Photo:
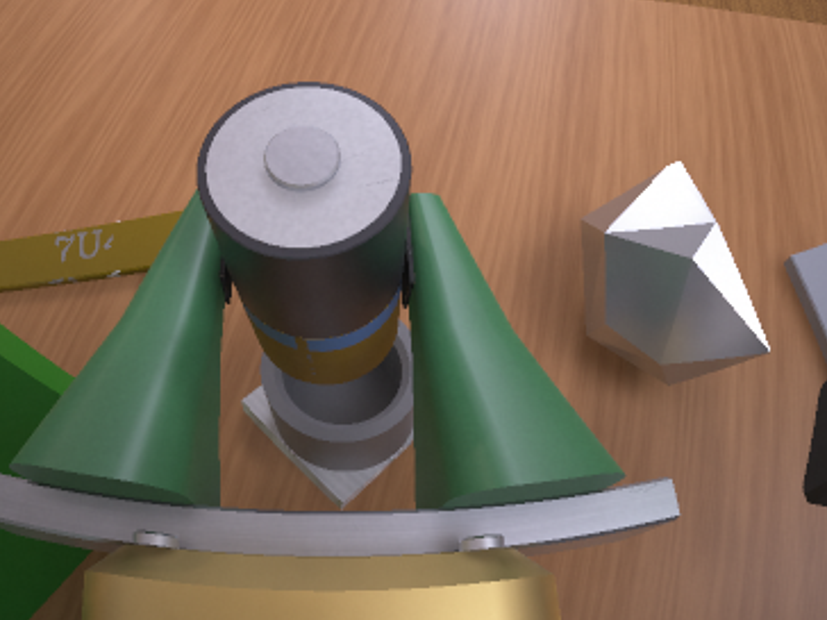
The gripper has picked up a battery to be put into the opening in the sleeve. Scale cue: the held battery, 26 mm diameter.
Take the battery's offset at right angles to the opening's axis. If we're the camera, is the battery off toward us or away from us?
toward us
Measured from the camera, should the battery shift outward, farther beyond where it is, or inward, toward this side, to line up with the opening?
Outward
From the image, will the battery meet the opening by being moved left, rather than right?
No
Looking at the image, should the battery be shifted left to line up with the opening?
No
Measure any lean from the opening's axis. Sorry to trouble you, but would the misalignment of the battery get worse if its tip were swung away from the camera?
Yes
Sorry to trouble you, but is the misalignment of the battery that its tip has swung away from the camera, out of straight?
Yes
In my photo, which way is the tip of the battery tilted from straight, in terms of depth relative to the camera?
Away from the camera
